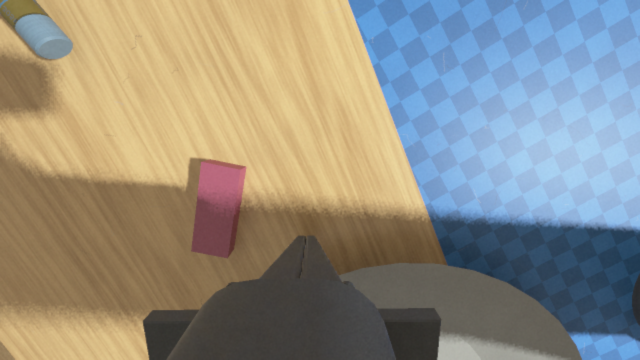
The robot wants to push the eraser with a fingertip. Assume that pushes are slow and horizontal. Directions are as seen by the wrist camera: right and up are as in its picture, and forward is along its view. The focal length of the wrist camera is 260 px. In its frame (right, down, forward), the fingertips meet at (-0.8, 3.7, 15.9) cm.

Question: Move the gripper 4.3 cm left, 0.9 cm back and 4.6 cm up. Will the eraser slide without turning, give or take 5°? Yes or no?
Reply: No
